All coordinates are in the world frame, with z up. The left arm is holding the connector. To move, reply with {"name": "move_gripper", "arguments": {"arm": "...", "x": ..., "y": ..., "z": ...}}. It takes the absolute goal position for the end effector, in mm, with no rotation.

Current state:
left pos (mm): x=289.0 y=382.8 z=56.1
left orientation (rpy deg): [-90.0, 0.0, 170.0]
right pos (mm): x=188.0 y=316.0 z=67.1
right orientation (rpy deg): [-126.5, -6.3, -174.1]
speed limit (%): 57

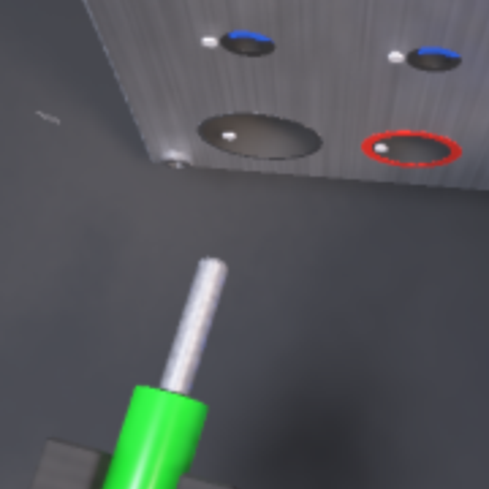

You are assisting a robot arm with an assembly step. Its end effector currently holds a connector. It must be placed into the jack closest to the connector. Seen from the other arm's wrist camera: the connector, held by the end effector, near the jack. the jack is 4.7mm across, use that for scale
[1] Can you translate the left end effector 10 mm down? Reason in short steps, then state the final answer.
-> Now at x=289.0 y=382.8 z=56.1
Move by x=0.0 y=0.0 z=-10.0
x: 289.0 + 0.0 = 289.0
y: 382.8 + 0.0 = 382.8
z: 56.1 - 10.0 = 46.1
Final answer: {"name": "move_gripper", "arguments": {"arm": "left", "x": 289.0, "y": 382.8, "z": 46.1}}
